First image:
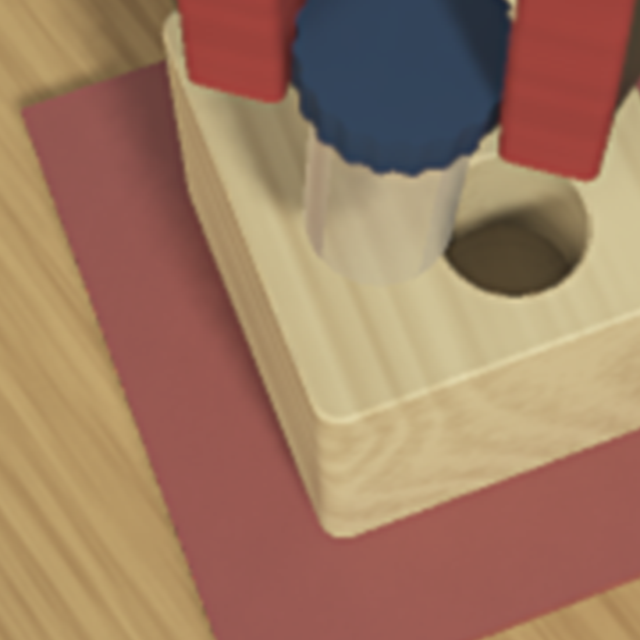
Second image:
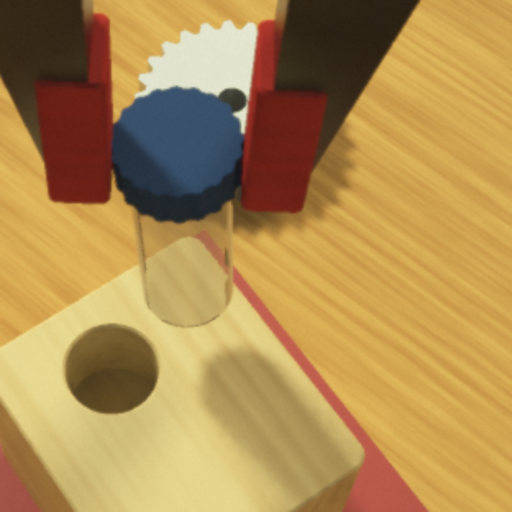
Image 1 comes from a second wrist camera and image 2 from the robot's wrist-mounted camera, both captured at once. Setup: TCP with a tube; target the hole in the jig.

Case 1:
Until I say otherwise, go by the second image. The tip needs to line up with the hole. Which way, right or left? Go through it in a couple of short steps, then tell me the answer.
Tip at (188, 289), hole at (111, 369)
Gap along the axis ≈ 13.8 mm
Pushed straight in, it lands at (185, 324)
Its miss has a component of 73.4 px right
Scale that way ≈ 5.78 px/mm
Offset = 73.4 / 5.78 = 12.7 mm
So: left
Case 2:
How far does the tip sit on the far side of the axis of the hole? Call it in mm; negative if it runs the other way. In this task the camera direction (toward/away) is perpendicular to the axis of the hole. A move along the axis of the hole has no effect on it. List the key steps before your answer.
The second image: tip at (188, 289), hole at (111, 369)
The first image: tip at (377, 217), hole at (512, 223)
Let g be the gap along the axis, d the offset away from the second image's camera, and s the offset to the right in the second image
s ≈ 12.7 mm
In the second image it looks 12.4 mm out along the axis: 0.38 g + 0.92 d - 0.06 s = 12.4
In the first image it looks -1.3 mm out along the axis: 0.41 g - 0.91 d + 0.08 s = -1.3
Solving: g = 13.6 mm, d = 8.7 mm
So: 8.7
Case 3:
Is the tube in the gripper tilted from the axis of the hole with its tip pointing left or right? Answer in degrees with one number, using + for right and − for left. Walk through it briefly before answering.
Tip at (188, 289)
30 mm back along its center line: (180, 191)
If it were straight, that would be at (194, 201)
The difference has a component of 13.7 px left
At about 6.8 px/mm, that's 13.7 / 6.8 = 2.0 mm
Its upper end leans asin(2.0 / 30) = 4° that way, so its tip points right
So: 4
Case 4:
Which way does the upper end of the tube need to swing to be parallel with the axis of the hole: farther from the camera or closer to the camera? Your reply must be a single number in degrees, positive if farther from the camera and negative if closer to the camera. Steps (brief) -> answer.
Tip at (188, 289)
30 mm back along its center line: (180, 191)
If it were straight, that would be at (194, 201)
The difference has a component of 10.0 px farther from the camera
At about 5.92 px/mm, that's 10.0 / 5.92 = 1.7 mm
Its upper end leans asin(1.7 / 30) = 3° that way, so its tip points closer to the camera
So: -3
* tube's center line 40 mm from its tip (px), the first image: (404, 56)
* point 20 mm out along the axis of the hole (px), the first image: (524, 141)
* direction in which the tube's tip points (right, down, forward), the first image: [-0.03, 0.34, 0.94]
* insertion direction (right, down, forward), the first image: [0.02, 0.41, 0.91]
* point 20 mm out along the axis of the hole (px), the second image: (109, 320)
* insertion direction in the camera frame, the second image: [0.01, 0.46, 0.89]
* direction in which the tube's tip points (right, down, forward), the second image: [0.08, 0.51, 0.86]
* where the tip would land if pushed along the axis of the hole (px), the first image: (377, 270)
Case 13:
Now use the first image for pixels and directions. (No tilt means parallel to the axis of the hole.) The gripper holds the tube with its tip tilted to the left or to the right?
The tip is tilted to the left.
